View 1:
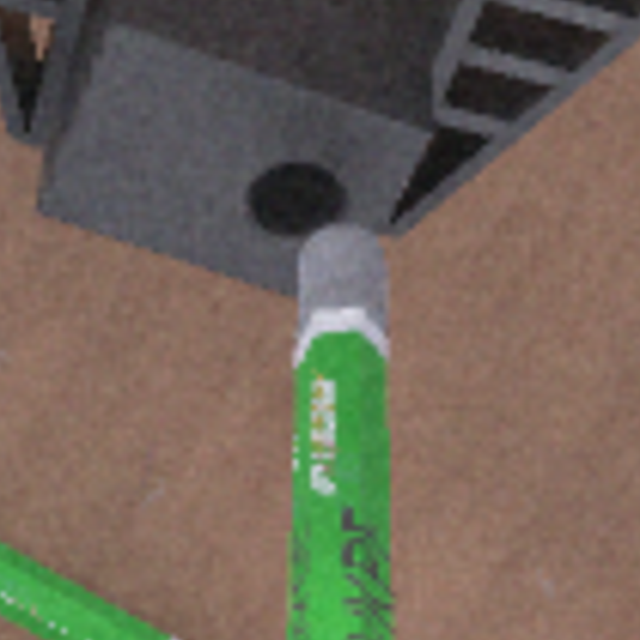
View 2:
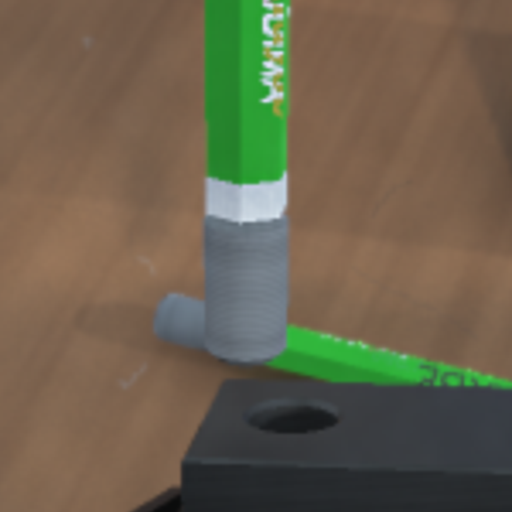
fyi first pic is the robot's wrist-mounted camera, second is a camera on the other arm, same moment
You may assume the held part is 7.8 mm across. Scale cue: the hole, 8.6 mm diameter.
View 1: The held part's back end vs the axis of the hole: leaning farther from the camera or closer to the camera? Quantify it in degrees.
closer, 7°
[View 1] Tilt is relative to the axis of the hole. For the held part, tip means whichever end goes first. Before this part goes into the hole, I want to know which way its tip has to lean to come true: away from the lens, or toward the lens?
Toward the lens
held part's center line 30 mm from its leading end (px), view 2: (247, 40)
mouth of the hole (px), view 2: (293, 415)
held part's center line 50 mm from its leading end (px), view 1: (340, 597)
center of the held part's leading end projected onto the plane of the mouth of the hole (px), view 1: (343, 215)
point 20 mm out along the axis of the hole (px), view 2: (291, 212)
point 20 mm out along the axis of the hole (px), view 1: (291, 343)
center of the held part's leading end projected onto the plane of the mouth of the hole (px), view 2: (246, 416)
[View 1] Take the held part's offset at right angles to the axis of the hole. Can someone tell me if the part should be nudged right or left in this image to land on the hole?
It should be nudged left.
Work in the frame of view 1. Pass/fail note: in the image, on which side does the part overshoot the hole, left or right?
Right
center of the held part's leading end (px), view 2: (245, 353)
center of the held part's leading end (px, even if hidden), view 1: (342, 257)
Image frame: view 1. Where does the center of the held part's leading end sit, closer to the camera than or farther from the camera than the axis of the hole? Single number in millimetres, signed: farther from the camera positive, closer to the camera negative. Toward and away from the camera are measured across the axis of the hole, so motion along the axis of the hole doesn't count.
+1.0
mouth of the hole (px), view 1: (296, 205)
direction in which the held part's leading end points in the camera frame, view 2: [-0.03, 0.93, 0.36]
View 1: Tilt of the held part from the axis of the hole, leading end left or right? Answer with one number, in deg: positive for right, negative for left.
0
